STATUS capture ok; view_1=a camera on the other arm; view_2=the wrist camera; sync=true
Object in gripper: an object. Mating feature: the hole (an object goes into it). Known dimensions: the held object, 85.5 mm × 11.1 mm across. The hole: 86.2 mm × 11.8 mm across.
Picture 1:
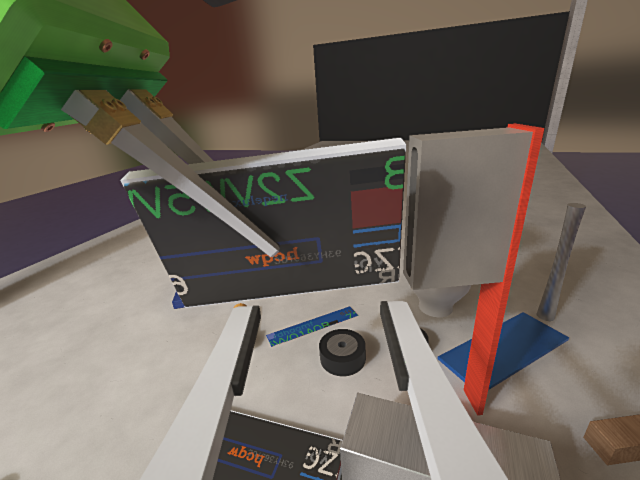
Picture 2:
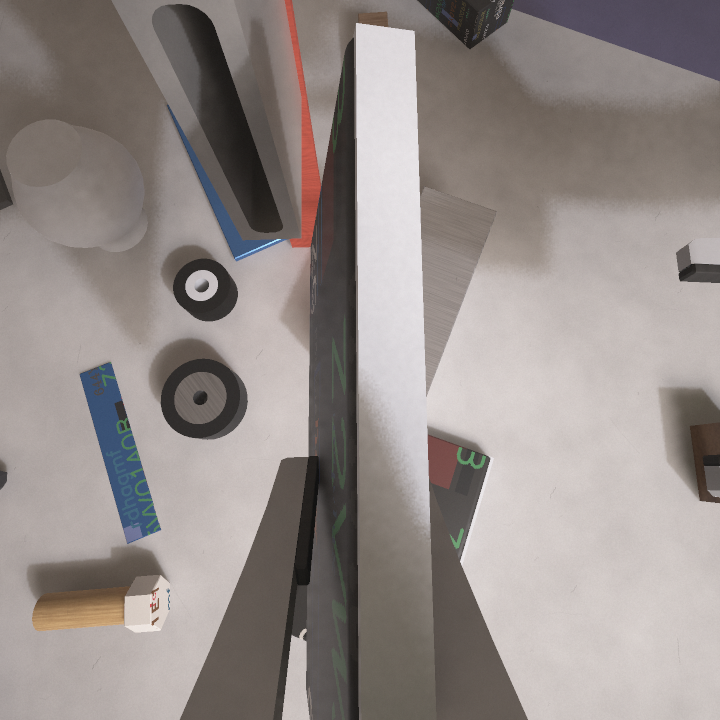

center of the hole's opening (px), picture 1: [411, 216]
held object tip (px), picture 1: [399, 219]
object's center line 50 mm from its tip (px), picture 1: [306, 230]
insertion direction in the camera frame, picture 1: [1.00, -0.09, 0.02]
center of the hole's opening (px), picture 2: [237, 156]
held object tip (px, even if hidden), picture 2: [344, 181]
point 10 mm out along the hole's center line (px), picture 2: [236, 189]
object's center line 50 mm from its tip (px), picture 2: [345, 387]
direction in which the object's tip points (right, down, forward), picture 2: [-0.01, -0.99, 0.16]
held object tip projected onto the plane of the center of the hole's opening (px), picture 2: [343, 122]
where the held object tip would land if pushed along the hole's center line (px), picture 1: [429, 216]
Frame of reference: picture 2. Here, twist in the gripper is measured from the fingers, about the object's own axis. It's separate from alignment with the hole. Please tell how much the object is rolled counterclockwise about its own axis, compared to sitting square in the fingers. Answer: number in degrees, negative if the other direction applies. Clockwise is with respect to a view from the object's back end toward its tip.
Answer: -11
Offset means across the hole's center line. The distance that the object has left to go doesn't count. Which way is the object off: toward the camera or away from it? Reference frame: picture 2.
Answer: Toward the camera, 16 mm.
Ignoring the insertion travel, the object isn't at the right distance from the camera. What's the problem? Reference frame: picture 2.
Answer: It's too close to the camera.
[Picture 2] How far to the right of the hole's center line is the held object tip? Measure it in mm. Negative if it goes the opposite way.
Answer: +27
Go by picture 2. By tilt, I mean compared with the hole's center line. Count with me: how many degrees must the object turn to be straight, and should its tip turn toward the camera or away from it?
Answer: 3 degrees, away from the camera.
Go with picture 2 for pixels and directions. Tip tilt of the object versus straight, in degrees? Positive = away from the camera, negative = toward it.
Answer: -3°
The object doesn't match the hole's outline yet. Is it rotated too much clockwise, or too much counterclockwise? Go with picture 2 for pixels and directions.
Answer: It's rotated too much clockwise.
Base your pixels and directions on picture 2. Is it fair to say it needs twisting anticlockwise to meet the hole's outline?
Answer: Yes
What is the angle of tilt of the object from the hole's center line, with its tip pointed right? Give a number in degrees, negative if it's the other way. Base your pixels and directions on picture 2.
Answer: +1
